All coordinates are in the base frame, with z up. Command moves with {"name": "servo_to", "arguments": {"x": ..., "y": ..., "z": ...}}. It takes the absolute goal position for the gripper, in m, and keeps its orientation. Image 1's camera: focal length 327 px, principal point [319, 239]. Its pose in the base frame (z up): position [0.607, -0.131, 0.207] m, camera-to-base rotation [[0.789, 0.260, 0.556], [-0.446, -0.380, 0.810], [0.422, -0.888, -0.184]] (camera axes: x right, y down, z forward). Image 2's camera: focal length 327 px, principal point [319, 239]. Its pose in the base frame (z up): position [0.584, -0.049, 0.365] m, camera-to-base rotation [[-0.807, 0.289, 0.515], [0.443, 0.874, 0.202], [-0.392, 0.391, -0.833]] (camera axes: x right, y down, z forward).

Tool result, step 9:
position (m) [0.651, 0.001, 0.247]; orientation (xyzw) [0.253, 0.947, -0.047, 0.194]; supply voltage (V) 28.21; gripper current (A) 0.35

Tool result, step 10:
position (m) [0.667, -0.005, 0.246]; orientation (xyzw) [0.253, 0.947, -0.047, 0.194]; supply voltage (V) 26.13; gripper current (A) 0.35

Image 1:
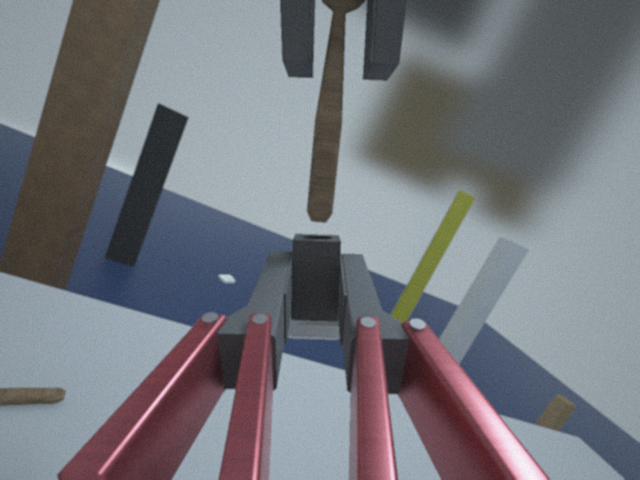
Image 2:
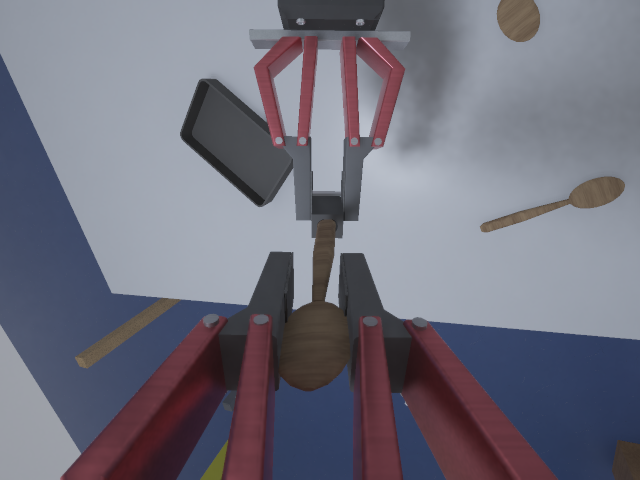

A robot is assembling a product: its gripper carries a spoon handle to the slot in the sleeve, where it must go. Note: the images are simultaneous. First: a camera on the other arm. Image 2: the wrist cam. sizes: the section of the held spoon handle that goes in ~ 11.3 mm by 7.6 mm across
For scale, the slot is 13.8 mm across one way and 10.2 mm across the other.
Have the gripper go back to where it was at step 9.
{"name": "servo_to", "arguments": {"x": 0.651, "y": 0.001, "z": 0.247}}
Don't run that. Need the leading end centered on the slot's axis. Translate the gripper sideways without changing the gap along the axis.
{"name": "servo_to", "arguments": {"x": 0.670, "y": 0.001, "z": 0.246}}
